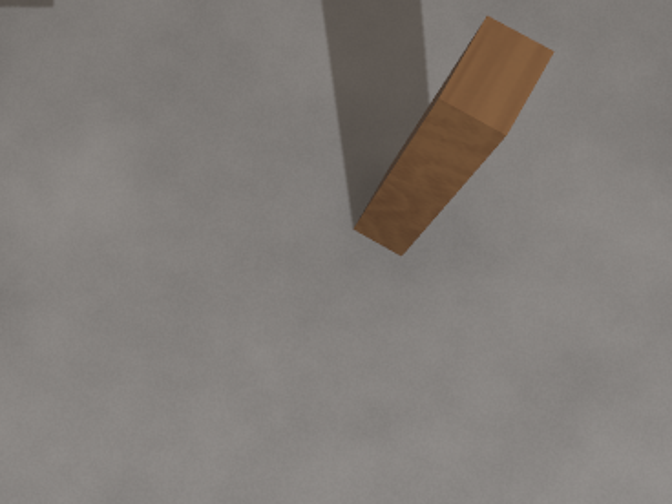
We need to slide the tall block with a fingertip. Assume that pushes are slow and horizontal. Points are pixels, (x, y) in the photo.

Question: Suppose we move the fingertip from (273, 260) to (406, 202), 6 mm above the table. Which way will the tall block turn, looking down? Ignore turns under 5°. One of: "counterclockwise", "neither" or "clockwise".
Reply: neither
